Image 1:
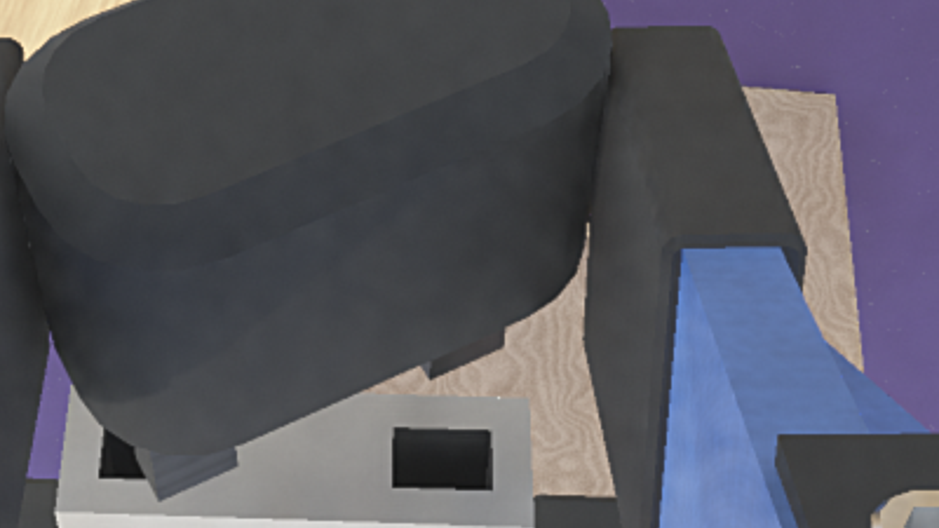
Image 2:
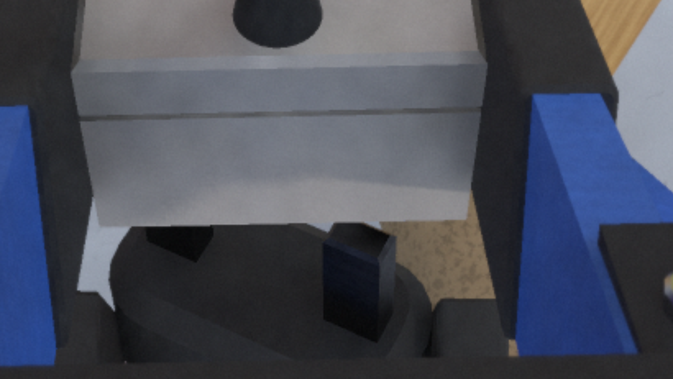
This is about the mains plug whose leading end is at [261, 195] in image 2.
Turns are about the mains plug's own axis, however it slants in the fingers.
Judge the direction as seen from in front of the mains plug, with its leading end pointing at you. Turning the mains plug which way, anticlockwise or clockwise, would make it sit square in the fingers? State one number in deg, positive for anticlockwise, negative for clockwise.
26

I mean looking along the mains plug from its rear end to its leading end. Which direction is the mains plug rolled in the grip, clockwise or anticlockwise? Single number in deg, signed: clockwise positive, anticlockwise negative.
-26

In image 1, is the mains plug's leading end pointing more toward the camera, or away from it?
Away

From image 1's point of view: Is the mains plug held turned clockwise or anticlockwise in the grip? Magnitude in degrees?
26° anticlockwise
